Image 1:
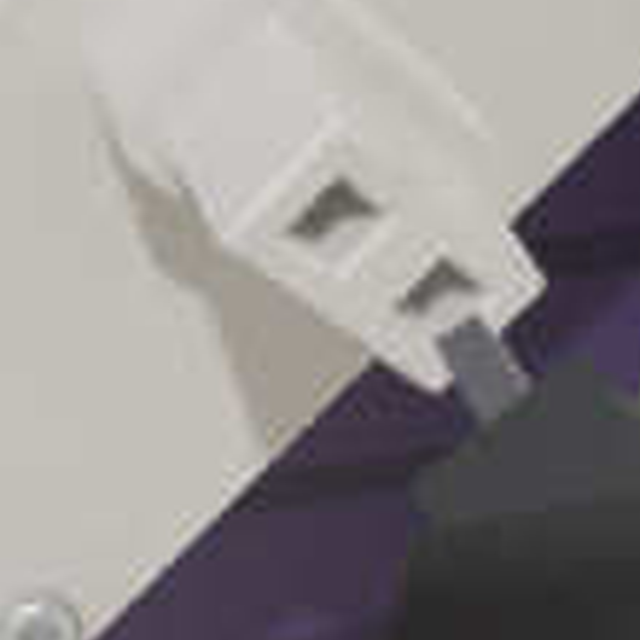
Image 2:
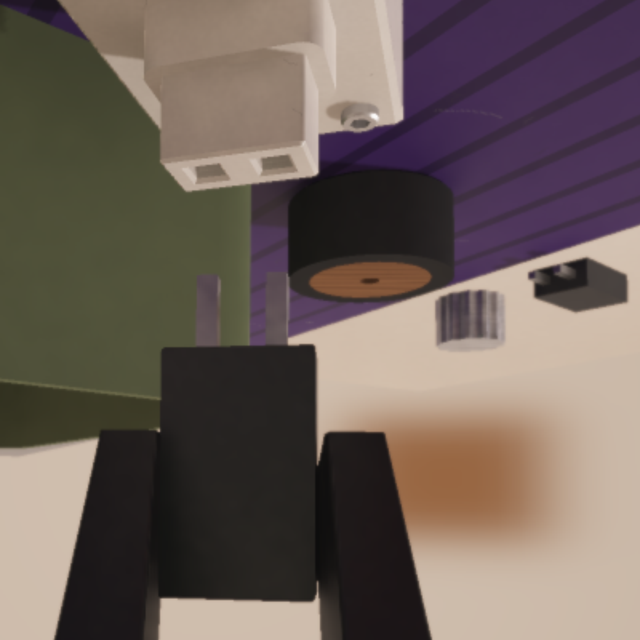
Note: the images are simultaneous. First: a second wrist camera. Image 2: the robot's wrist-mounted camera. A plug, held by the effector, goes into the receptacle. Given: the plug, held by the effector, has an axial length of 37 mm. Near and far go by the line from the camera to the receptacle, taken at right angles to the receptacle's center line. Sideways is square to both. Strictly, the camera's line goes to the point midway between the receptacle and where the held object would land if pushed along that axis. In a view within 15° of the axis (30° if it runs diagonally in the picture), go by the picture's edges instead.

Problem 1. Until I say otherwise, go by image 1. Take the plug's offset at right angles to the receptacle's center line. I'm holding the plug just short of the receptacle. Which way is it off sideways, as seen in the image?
Right.

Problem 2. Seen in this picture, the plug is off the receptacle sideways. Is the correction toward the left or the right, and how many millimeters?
Toward the left, 1.7 mm

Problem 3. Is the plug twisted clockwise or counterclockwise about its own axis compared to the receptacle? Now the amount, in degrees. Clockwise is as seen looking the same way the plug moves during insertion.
clockwise, 8°

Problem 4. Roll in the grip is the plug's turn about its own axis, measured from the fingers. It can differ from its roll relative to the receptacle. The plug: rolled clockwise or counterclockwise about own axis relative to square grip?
counterclockwise
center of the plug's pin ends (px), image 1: [510, 388]
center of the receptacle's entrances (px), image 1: [392, 268]
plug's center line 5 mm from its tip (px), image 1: [552, 455]
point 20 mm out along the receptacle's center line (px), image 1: [551, 525]
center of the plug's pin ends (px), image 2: [242, 276]
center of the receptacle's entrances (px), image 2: [240, 170]
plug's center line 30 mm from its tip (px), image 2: [240, 536]
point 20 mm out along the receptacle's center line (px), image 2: [238, 342]
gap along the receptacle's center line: 11.9 mm
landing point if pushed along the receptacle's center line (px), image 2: [243, 176]
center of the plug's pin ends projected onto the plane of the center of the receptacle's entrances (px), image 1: [417, 244]

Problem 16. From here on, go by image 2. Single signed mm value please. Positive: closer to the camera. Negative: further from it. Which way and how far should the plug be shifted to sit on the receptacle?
1.7

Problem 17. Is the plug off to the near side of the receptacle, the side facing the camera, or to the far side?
far
